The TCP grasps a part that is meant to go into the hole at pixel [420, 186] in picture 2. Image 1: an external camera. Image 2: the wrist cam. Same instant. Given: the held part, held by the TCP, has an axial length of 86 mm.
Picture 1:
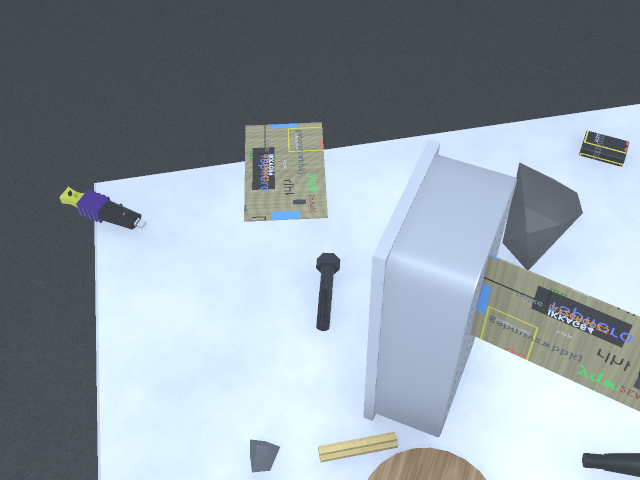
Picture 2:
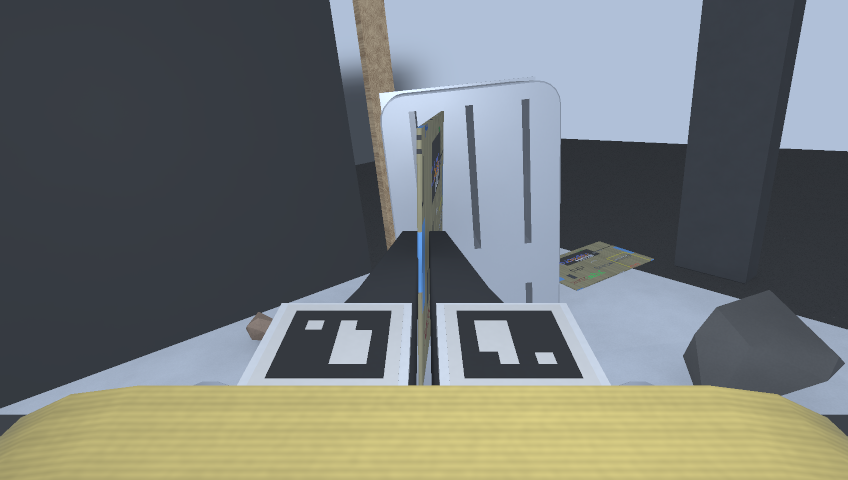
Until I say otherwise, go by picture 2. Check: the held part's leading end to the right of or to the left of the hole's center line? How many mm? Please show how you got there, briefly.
Tip at [441, 184], hole at [420, 186]
Gap along the axis ≈ 0.7 mm
Pushed straight in, it lands at [441, 184]
Its miss has a component of 21.3 px to the right
Scale that way ≈ 2.6 px/mm
Offset = 21.3 / 2.6 = 8.2 mm
So: right, 8.2 mm
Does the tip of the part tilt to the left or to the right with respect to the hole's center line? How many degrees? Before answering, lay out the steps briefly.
Tip at [441, 184]
50 mm back along its center line: [432, 221]
If it were straight, that would be at [457, 224]
The difference has a component of 24.5 px to the left
At about 3.67 px/mm, that's 24.5 / 3.67 = 6.7 mm
Its tail end leans asin(6.7 / 50) = 8° that way, so its tip points to the right
So: right, 8°
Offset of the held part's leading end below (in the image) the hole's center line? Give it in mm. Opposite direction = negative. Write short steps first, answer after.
Tip at [441, 184], hole at [420, 186]
Gap along the axis ≈ 0.7 mm
Pushed straight in, it lands at [441, 184]
Its miss has a component of 2.5 px toward the top of the picture
Scale that way ≈ 2.57 px/mm
Offset = 2.5 / 2.57 = 1.0 mm
So: -1.0
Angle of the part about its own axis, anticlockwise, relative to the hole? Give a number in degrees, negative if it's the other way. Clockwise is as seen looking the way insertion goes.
-6
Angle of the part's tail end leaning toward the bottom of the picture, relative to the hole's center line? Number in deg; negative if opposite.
-1
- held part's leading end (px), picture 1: [479, 296]
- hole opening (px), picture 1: [472, 311]
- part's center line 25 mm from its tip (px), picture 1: [534, 320]
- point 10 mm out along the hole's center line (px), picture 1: [495, 319]
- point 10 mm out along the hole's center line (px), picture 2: [421, 193]
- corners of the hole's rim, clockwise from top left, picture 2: [408, 111], [416, 110], [430, 253], [424, 254]
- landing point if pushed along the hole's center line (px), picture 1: [478, 296]
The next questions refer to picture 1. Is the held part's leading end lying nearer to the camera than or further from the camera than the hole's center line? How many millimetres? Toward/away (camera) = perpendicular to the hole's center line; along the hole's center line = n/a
further, 4.4 mm
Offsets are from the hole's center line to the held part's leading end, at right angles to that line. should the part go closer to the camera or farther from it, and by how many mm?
closer to the camera, 4.4 mm
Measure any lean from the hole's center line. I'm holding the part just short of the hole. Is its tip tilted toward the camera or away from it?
Away from the camera.
